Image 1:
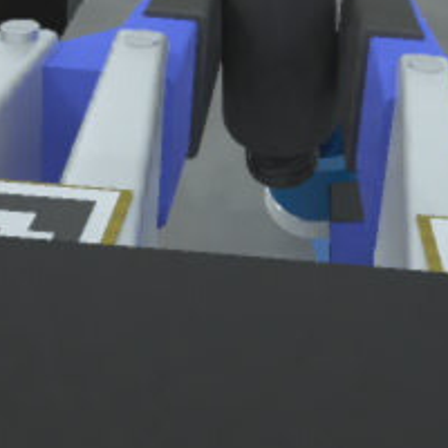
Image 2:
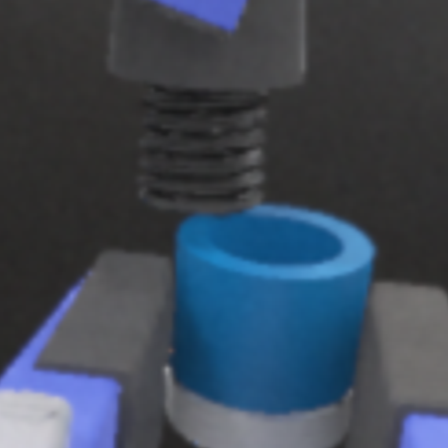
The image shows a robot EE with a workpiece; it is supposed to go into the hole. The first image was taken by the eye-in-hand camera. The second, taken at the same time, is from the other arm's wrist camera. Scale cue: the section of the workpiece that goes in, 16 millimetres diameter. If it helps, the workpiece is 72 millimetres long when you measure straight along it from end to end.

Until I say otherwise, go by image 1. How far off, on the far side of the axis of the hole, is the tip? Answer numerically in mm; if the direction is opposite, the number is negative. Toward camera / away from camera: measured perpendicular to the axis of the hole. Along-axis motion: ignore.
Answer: -10.9
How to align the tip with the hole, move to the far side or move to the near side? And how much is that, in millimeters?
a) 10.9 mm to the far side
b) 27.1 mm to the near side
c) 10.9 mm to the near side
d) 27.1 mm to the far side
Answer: a
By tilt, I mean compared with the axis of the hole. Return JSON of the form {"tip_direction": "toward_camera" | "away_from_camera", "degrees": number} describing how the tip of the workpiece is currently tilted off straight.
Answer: {"tip_direction": "away_from_camera", "degrees": 3}
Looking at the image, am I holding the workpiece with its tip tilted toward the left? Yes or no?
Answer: No
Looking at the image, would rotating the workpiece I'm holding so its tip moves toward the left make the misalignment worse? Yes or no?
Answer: No
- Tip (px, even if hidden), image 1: [282, 159]
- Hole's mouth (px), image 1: [322, 129]
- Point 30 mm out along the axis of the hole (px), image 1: [336, 27]
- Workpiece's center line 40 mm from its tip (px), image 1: [279, 18]
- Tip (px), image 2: [200, 199]
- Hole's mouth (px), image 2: [275, 239]
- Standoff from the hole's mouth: 0.8 mm
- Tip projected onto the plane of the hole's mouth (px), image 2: [199, 205]
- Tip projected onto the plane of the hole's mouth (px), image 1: [282, 162]
